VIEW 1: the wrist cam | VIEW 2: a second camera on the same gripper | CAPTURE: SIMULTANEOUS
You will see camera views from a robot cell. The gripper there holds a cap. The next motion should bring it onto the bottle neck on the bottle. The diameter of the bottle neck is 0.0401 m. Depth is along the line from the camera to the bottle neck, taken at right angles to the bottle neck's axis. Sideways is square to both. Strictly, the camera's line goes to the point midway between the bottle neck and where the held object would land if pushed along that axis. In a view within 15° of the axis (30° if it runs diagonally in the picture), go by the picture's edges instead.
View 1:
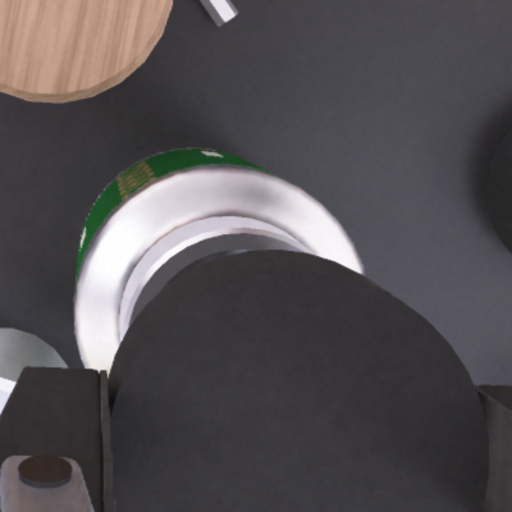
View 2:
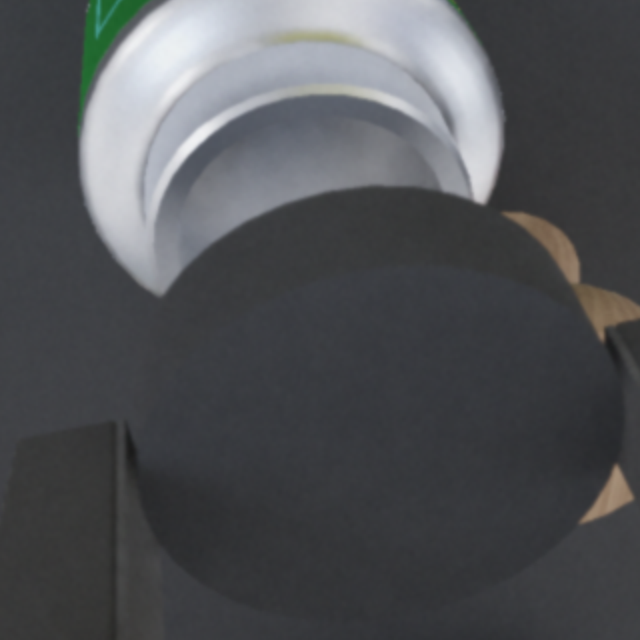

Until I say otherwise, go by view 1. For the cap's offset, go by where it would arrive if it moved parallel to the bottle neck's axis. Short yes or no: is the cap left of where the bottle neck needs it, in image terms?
Yes
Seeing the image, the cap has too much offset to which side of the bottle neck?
The left
